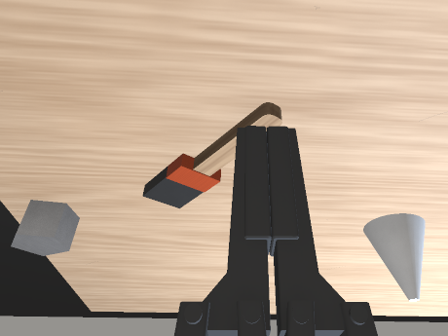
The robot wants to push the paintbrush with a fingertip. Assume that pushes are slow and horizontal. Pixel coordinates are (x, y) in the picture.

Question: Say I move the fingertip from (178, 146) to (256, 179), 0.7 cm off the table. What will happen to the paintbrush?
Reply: It slides, and turns clockwise by about 45° (seen from above).
